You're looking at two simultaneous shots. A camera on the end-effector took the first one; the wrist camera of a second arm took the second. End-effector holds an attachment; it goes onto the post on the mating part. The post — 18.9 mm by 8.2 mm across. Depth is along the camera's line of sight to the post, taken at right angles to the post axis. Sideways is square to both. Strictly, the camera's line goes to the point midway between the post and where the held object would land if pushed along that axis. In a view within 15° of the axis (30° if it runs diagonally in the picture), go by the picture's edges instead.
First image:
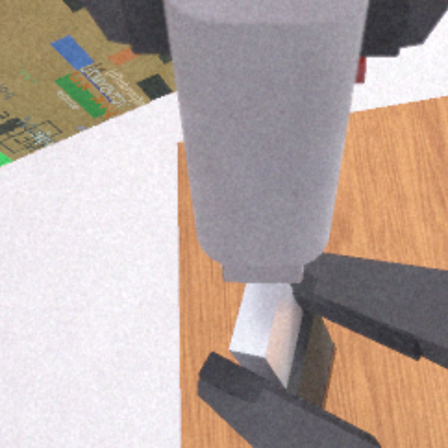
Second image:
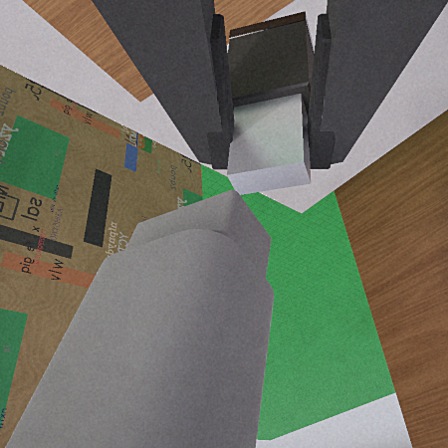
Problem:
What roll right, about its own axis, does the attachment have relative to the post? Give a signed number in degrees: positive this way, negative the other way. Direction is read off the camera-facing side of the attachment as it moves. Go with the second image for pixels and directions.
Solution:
-14

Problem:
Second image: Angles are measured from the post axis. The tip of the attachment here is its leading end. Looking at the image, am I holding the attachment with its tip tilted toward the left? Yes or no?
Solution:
No

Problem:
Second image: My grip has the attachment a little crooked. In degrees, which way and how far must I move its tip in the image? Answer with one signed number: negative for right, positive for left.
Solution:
6°

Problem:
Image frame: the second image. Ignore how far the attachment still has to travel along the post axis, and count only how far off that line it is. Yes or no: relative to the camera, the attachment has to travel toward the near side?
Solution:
Yes

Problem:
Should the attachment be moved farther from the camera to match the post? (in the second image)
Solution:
No

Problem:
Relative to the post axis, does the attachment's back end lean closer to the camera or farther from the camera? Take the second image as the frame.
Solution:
Closer

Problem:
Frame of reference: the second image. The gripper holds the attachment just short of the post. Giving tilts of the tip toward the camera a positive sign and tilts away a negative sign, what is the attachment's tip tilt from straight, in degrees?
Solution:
-11°
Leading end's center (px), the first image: (263, 223)
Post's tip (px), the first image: (257, 311)
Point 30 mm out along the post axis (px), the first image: (224, 255)
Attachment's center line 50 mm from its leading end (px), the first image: (264, 96)
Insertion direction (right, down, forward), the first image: [0.21, 0.61, 0.77]
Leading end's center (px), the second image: (203, 231)
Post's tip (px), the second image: (269, 179)
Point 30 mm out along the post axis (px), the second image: (266, 296)
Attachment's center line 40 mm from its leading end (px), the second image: (147, 410)
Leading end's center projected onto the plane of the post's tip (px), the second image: (209, 188)
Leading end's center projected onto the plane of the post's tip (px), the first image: (274, 247)
